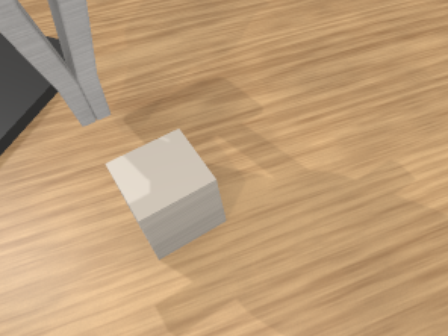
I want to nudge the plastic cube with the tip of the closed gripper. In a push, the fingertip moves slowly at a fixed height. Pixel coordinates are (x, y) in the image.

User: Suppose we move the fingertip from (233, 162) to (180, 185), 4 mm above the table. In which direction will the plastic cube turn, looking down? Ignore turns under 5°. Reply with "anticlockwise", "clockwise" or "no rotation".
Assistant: anticlockwise
